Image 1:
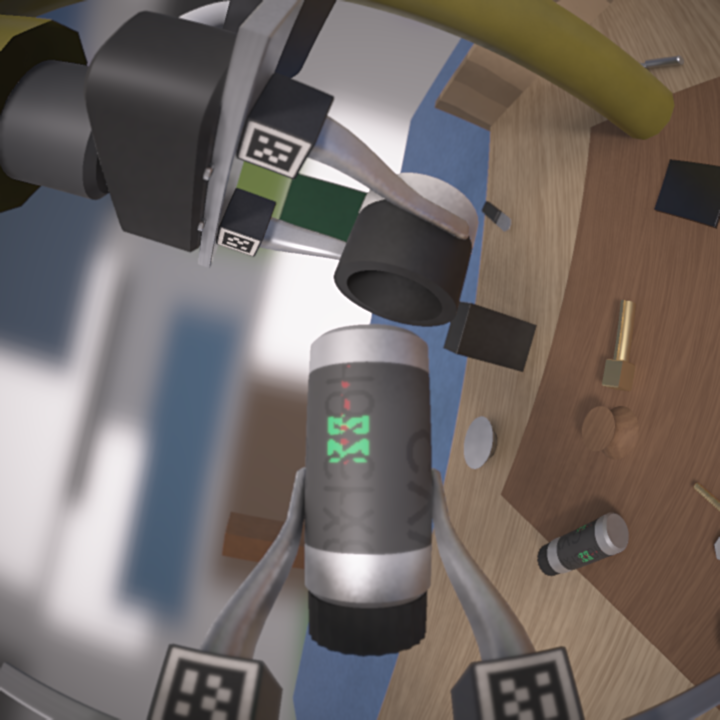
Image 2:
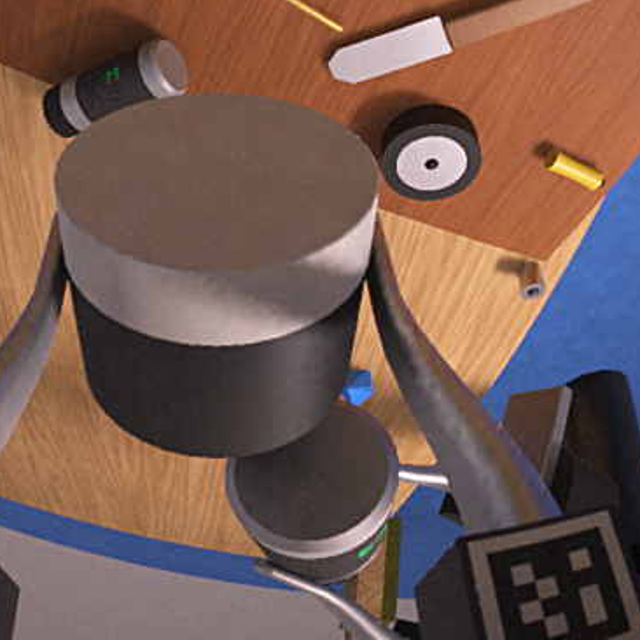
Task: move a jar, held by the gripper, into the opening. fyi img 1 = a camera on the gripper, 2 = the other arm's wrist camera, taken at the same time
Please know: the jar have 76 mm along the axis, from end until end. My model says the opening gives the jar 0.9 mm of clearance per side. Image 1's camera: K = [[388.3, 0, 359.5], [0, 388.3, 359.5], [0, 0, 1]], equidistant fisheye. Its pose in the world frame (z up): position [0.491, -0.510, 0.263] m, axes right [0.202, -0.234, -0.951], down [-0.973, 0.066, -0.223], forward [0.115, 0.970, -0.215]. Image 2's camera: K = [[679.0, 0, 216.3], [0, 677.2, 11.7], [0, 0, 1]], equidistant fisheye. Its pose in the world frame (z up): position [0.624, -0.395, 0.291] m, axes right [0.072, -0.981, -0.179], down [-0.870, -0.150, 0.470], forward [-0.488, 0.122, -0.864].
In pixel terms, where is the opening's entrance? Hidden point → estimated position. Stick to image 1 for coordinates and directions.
[393, 297]
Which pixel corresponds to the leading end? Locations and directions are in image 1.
[369, 342]
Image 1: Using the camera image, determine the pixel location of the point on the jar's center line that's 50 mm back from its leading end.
[368, 536]
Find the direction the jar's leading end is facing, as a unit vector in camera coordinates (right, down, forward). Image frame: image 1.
[0.01, -0.96, 0.28]
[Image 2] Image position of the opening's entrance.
[216, 351]
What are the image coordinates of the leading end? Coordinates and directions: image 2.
[311, 469]
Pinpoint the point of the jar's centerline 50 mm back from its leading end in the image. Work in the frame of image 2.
[320, 520]
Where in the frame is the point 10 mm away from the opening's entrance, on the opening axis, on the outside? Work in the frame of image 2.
[216, 388]
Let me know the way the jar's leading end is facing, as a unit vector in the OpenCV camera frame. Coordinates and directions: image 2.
[-0.16, -0.80, -0.57]
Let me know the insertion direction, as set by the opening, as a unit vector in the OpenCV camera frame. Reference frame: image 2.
[0.00, -0.94, -0.34]
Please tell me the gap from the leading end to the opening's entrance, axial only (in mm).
23.3 mm
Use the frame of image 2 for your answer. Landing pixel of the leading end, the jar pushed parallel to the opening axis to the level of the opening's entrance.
[325, 392]
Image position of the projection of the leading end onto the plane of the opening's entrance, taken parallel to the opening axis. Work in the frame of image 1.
[394, 269]
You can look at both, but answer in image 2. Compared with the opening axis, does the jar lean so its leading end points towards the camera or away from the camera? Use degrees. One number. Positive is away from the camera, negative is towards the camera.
-17
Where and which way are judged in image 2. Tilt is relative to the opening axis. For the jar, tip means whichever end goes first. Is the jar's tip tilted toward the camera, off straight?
Yes.
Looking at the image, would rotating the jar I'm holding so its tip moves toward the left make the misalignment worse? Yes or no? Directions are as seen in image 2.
Yes
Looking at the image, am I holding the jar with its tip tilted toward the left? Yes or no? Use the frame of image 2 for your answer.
Yes
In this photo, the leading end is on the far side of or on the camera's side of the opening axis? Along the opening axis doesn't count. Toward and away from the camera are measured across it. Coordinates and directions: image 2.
camera's side
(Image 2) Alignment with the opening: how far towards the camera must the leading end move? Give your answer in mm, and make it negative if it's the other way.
-7.5
